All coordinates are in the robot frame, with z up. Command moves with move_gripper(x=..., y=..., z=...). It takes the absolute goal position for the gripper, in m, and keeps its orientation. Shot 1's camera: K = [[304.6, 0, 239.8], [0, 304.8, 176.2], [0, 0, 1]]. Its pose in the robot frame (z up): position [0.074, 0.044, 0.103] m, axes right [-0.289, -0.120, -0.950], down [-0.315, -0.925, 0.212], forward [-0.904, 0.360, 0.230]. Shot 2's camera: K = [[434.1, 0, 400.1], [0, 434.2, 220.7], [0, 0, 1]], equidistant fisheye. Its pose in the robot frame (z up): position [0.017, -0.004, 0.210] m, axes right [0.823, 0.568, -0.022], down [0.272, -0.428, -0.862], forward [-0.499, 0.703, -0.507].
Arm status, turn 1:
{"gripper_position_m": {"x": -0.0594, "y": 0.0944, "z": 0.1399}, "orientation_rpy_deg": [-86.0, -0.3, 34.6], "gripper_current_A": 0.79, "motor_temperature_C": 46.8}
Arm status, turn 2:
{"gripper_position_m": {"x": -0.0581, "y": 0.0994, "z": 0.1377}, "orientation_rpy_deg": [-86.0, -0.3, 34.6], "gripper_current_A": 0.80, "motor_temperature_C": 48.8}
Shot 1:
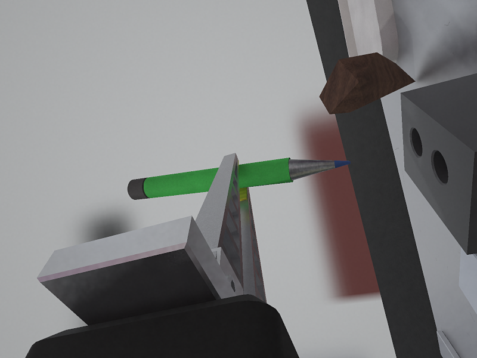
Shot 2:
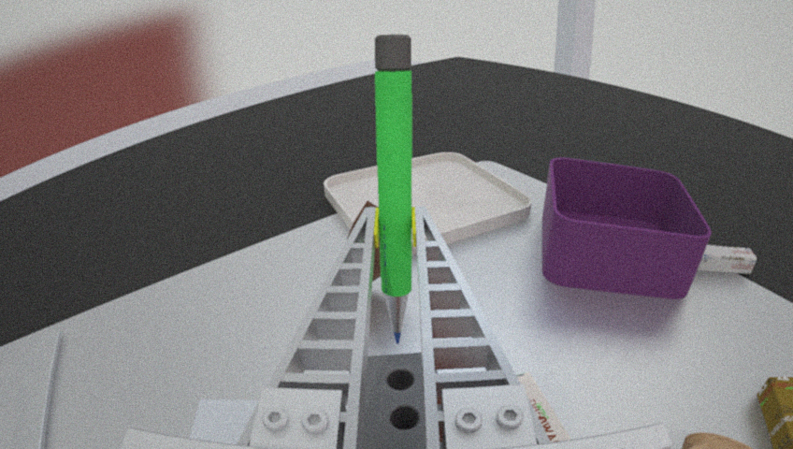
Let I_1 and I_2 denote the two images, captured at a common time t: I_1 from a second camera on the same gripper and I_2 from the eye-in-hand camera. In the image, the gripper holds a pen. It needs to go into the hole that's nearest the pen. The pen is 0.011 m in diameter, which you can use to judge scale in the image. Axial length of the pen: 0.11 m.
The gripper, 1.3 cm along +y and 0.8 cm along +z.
move_gripper(x=-0.0581, y=0.1124, z=0.1457)
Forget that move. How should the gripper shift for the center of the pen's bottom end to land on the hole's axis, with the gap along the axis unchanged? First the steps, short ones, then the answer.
Now at {"x": -0.0581, "y": 0.0994, "z": 0.1377}
Move by {"x": -0.0014, "y": 0.0028, "z": 0.0000}
x: -0.0581 - 0.0014 = -0.0595
y: 0.0994 + 0.0028 = 0.1022
z: 0.1377 + 0.0000 = 0.1377
Final answer: move_gripper(x=-0.0595, y=0.1022, z=0.1377)
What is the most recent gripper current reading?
0.80 A
